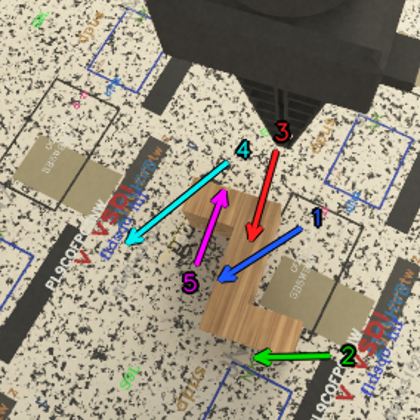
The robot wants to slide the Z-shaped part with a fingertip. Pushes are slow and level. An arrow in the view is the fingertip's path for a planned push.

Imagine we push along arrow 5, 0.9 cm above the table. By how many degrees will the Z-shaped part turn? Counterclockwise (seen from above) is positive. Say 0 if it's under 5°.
-16
